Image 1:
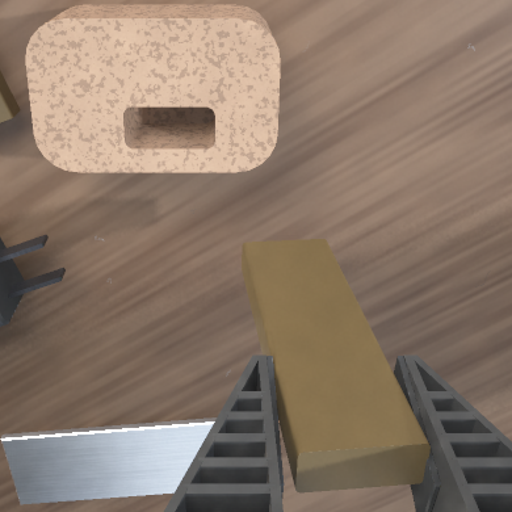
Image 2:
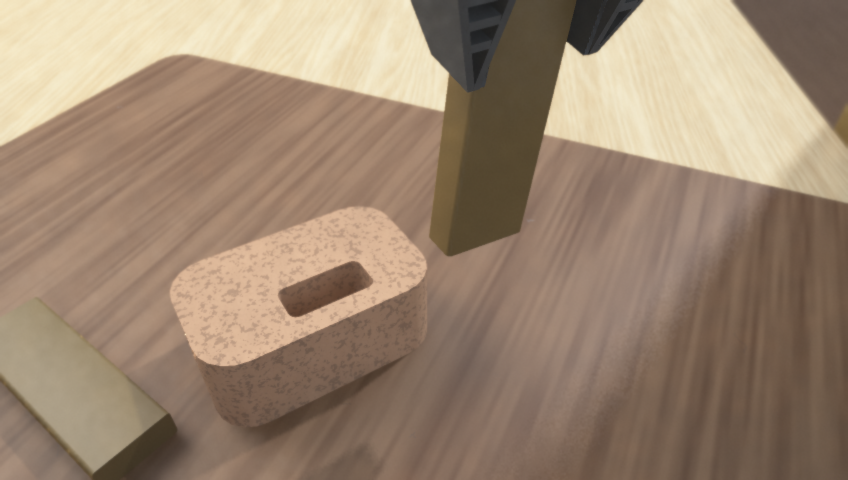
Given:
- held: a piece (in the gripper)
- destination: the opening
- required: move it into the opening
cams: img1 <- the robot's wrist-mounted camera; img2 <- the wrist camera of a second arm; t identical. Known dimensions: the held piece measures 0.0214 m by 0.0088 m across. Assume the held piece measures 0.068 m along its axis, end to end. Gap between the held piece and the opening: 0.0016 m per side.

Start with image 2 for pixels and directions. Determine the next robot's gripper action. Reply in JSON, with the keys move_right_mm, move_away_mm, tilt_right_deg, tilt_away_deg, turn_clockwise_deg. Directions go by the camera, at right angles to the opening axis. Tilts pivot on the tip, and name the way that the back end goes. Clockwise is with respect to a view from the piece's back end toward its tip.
{"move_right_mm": -38.2, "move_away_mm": 8.9, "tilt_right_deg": -6, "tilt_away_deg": -1, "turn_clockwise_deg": 0}
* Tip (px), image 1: [284, 255]
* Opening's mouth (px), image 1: [169, 128]
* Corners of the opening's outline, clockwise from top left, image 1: [122, 106], [215, 106], [215, 149], [125, 149]
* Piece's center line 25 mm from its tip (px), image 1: [305, 313]
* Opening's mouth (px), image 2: [325, 287]
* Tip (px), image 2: [475, 233]
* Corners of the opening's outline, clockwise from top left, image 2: [274, 291], [356, 258], [376, 283], [291, 320]
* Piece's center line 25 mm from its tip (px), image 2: [492, 141]
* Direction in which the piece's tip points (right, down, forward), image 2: [-0.09, 0.77, 0.64]
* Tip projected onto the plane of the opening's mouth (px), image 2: [470, 304]
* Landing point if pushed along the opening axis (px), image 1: [276, 215]
